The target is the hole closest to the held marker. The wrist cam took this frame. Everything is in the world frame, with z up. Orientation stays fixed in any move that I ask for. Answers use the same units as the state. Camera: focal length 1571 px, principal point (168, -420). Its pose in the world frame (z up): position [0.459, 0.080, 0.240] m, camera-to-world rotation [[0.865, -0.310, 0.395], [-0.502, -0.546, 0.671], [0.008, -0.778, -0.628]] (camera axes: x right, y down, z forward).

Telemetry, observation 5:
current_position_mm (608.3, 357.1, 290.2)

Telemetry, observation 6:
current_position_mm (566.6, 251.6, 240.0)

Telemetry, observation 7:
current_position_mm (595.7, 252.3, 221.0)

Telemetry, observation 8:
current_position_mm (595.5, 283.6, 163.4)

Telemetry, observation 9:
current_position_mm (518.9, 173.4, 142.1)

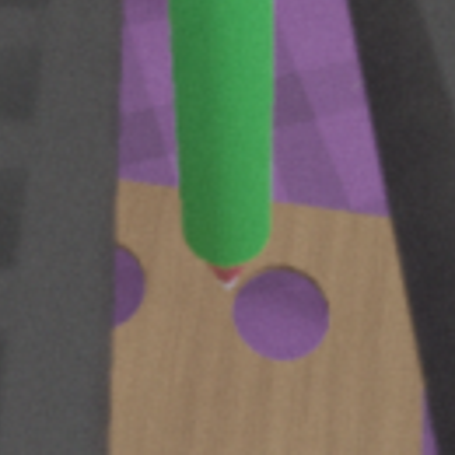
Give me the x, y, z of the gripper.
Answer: (518.9, 173.4, 142.1)
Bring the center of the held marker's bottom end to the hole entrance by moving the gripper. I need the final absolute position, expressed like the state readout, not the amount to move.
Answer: (525.5, 169.4, 135.1)
